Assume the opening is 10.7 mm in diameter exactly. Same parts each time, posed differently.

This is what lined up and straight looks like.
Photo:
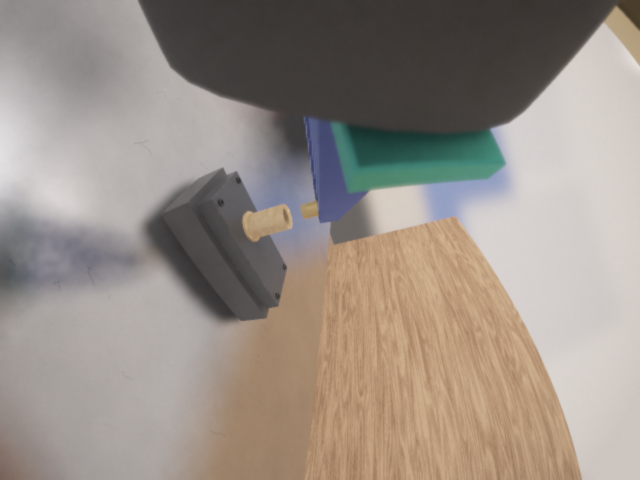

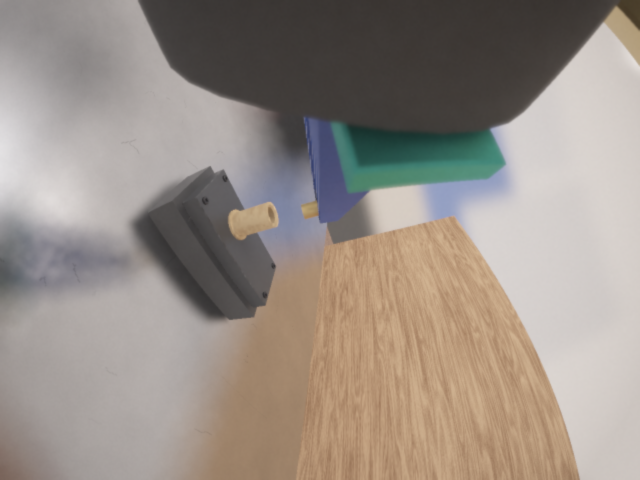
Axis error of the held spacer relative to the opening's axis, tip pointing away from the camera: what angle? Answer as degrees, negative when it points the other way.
-9
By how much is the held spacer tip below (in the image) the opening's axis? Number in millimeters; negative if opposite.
4
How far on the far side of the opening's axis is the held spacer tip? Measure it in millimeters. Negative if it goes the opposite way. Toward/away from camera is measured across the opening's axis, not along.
2
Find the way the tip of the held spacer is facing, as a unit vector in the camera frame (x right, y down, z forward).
[-0.97, 0.25, 0.08]

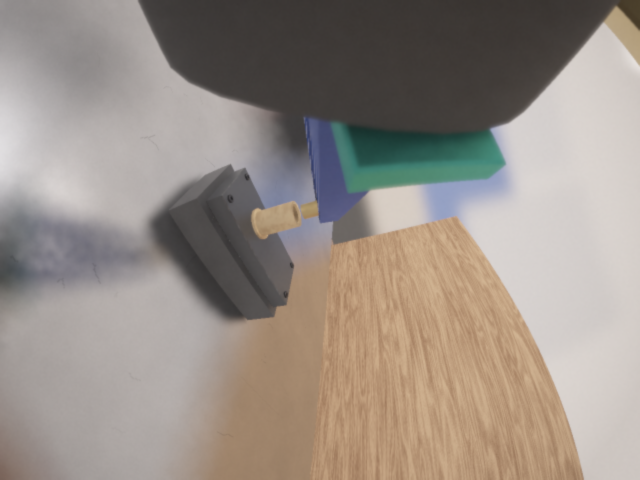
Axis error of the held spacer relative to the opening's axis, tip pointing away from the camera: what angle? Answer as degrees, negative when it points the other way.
0
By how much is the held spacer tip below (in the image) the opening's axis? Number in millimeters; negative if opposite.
0
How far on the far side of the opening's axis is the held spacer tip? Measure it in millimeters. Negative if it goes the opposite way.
0
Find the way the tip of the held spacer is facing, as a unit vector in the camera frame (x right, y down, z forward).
[-0.95, 0.23, 0.24]

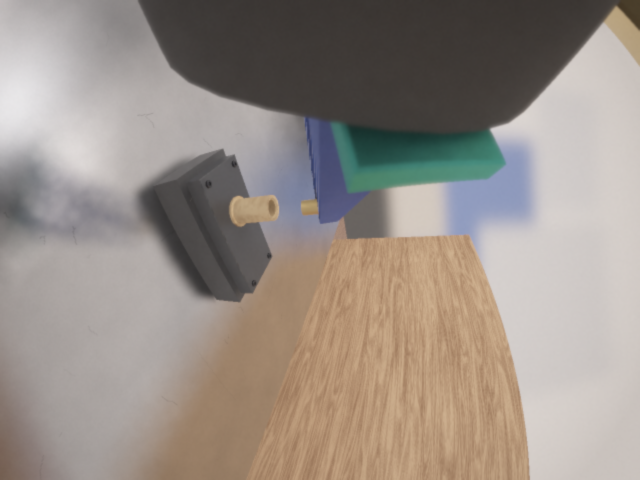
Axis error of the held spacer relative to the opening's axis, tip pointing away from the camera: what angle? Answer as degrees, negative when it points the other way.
-7
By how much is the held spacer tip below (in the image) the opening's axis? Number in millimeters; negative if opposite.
2
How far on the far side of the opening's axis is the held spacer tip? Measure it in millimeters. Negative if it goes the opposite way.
4
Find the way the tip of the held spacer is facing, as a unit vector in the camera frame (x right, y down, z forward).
[-0.98, 0.07, 0.18]

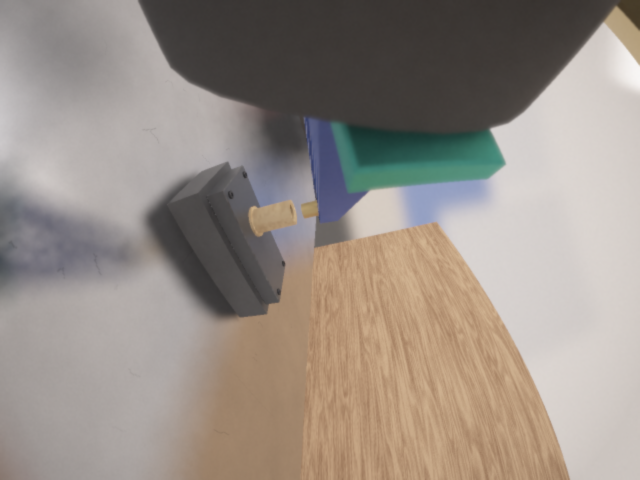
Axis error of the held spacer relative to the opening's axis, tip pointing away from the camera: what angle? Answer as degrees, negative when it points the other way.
0
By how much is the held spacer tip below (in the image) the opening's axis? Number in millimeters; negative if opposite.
1
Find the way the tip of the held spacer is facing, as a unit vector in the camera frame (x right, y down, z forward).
[-0.97, 0.21, 0.16]

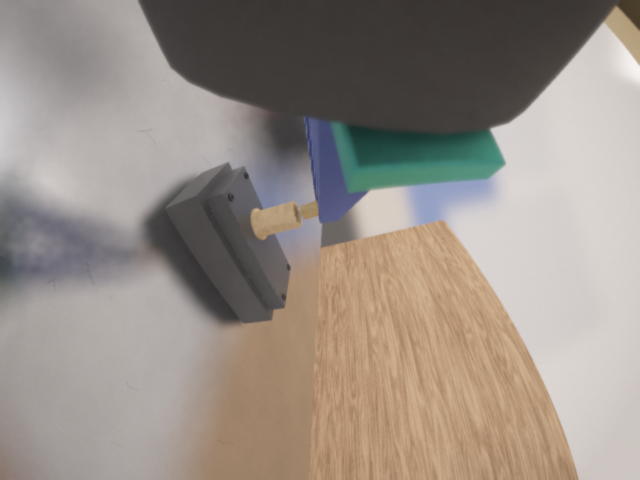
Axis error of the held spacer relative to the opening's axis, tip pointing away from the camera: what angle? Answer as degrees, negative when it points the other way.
8
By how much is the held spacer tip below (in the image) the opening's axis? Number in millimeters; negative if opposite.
0
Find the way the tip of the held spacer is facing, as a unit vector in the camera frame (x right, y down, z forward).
[-0.92, 0.24, 0.31]

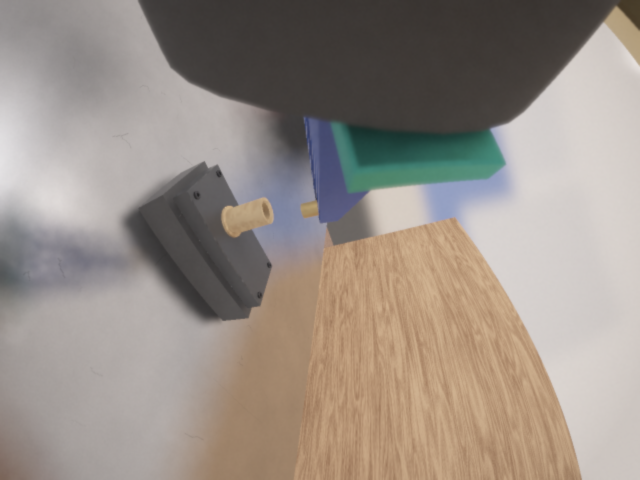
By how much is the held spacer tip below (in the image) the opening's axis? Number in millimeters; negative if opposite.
6
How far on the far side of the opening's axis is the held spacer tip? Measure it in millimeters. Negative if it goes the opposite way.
11
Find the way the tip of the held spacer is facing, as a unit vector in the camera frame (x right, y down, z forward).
[-0.95, 0.19, 0.23]
